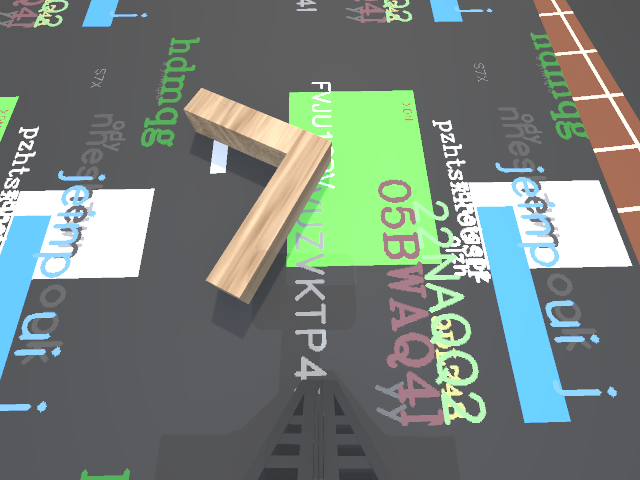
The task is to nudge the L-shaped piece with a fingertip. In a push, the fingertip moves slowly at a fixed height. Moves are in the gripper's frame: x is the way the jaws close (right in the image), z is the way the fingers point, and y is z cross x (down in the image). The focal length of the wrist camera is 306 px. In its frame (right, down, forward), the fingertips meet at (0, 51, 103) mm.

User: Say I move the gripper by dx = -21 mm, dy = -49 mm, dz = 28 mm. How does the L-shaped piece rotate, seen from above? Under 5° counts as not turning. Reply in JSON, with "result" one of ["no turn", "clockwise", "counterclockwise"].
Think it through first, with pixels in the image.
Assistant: The push goes from (319, 392) to (267, 235).
In the image, it goes mostly up.
The center of mass is at (263, 176).
The push's line passes left of the center of mass.
Pushing up, left of the center of mass, turns it clockwise.
Answer: {"result": "clockwise"}

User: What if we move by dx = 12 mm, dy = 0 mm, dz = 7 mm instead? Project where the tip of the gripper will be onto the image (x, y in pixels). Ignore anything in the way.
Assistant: (353, 378)

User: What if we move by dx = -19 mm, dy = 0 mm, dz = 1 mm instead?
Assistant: (262, 390)
